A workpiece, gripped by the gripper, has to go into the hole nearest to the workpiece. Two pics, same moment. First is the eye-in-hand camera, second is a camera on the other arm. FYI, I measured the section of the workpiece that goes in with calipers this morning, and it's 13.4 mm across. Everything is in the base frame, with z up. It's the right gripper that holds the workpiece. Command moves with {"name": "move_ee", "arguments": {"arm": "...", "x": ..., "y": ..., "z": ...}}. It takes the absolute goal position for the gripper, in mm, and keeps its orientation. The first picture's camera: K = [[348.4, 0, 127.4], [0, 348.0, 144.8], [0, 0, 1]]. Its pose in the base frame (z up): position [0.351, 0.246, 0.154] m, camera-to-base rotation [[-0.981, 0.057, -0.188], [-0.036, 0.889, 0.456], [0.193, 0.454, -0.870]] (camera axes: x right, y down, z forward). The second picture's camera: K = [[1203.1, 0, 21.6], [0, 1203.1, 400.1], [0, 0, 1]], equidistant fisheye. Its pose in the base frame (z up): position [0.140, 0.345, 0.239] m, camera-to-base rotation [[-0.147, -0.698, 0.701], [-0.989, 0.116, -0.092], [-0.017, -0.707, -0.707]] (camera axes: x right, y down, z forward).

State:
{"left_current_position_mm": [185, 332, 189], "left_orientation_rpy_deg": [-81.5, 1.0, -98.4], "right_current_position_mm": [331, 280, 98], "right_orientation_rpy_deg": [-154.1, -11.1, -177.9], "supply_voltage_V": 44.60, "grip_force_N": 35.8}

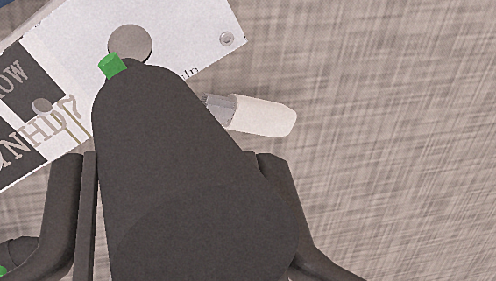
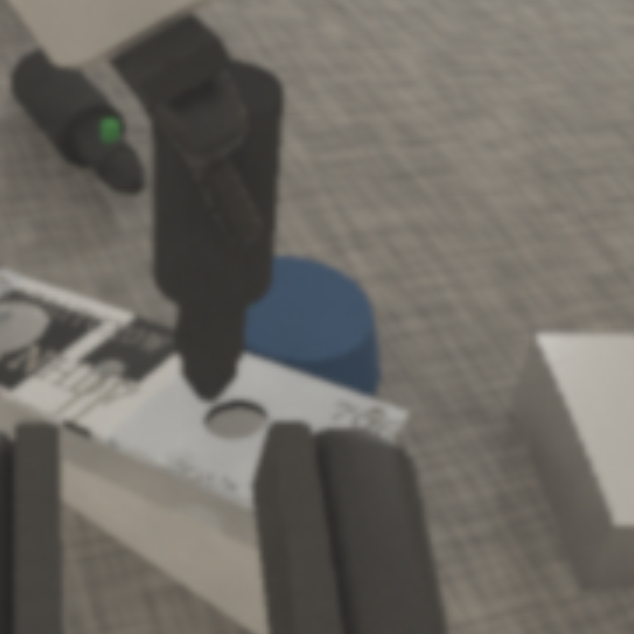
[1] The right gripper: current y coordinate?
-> 280 mm
